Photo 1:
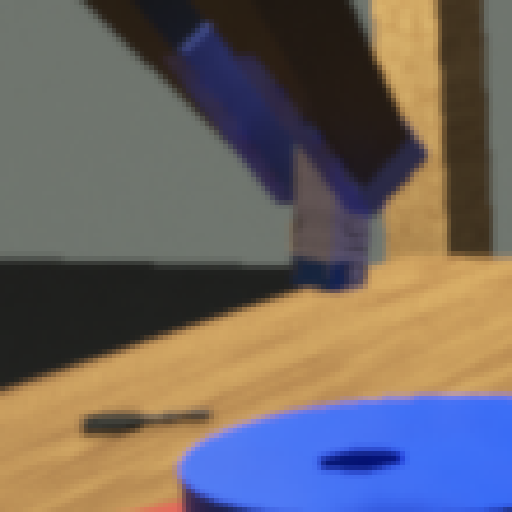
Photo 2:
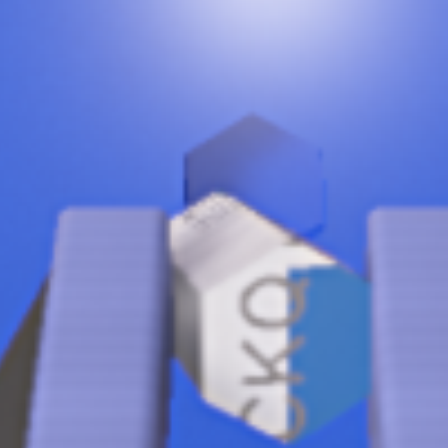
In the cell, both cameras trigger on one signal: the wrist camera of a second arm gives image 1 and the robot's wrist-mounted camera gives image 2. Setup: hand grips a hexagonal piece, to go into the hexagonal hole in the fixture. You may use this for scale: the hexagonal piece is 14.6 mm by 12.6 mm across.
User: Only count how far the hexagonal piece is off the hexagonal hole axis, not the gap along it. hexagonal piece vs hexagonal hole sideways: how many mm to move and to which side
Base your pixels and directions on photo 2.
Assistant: 3 mm, right
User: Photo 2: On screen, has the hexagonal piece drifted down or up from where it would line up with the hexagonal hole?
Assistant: Down
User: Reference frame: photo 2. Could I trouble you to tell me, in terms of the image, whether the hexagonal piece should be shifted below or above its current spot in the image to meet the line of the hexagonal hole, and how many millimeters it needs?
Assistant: Above, 3 mm
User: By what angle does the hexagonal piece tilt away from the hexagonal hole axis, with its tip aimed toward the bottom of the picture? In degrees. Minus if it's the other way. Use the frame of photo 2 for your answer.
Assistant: 0.5
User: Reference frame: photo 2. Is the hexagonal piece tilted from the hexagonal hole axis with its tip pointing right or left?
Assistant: left
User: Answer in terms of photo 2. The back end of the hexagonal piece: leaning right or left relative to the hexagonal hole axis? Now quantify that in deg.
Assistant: 12.0° right
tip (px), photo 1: (327, 279)
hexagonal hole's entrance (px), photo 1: (361, 460)
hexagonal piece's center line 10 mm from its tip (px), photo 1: (330, 221)
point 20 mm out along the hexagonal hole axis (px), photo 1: (354, 346)
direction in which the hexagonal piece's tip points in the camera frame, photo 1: [-0.05, 0.90, 0.44]
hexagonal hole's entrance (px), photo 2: (254, 192)
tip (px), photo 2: (220, 274)
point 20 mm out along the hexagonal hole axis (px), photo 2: (252, 221)
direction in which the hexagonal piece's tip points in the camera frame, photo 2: [-0.21, 0.01, 0.98]
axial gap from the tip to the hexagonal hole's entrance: 32 mm
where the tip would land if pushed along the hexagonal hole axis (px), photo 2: (229, 218)
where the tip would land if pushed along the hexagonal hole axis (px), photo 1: (339, 460)
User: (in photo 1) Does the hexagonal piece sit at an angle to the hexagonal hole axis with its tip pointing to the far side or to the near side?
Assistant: far side
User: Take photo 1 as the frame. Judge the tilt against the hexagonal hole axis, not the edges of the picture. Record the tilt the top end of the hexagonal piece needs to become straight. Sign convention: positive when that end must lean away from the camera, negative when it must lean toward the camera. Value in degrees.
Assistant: 9.9°
